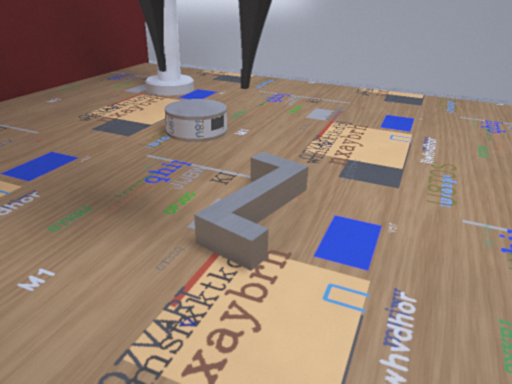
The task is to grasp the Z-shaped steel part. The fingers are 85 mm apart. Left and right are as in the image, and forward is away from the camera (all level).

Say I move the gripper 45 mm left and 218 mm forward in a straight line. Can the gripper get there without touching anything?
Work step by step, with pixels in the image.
Path of the gripper's tip: [200, 79] to [185, 39]
Height above the table: 124 mm to 124 mm
Nothing is in the way.
Answer: Yes.
